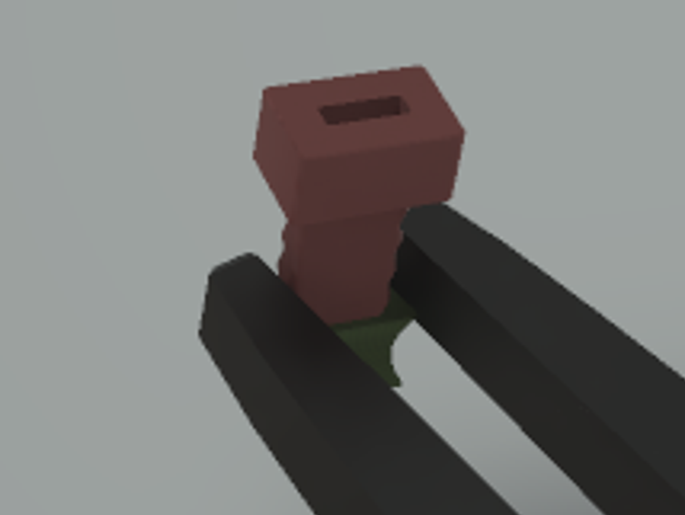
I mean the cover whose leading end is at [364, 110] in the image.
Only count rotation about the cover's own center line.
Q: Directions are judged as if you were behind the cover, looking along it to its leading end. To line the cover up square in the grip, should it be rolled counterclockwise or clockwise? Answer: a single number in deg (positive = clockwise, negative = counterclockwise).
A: 16.9
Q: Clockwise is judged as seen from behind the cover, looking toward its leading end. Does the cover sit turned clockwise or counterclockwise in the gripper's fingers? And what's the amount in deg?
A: 16.9° counterclockwise
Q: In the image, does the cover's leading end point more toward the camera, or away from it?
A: toward
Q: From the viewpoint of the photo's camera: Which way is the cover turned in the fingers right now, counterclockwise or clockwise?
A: clockwise
